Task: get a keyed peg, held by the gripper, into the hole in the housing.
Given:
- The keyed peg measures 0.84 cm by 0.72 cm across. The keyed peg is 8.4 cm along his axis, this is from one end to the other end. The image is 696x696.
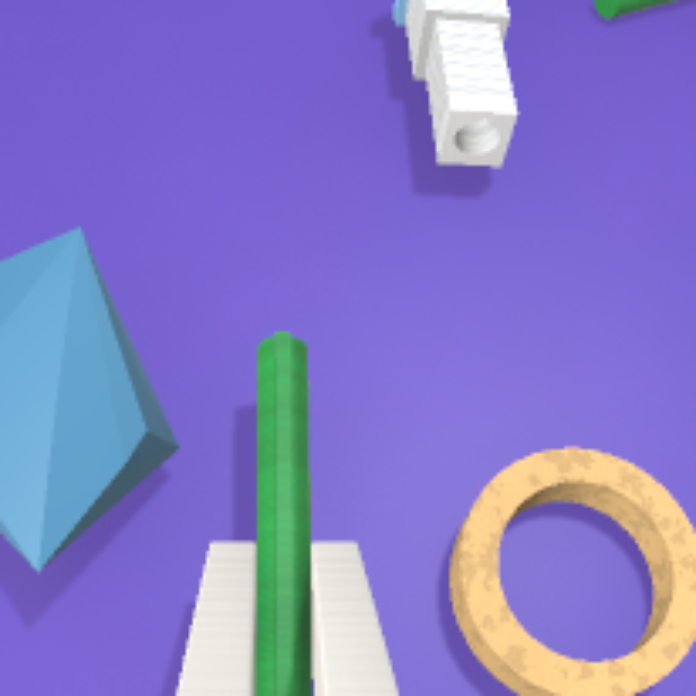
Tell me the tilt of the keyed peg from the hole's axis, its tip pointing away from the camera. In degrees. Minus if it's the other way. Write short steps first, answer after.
If it were straight, the keyed peg would be seen about 59° from end-on
It's seen about 59° from end-on
Its back end leans 59 - 59 = 0°
=> 0
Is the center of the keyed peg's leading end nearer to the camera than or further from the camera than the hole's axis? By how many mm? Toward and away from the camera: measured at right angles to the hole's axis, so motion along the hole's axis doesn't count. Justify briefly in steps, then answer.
Tip at (282, 348), hole at (477, 139)
Gap along the axis ≈ 44.6 mm
Pushed straight in, it lands at (280, 125)
Its miss has a component of 27.9 px nearer to the camera
Scale that way ≈ 3.97 px/mm
Offset = 27.9 / 3.97 = 7.0 mm
=> Nearer, 7.0 mm
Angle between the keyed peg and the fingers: 44°
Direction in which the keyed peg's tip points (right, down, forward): [0.00, -0.94, 0.33]
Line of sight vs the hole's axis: 47°
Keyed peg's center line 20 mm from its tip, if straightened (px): (283, 476)
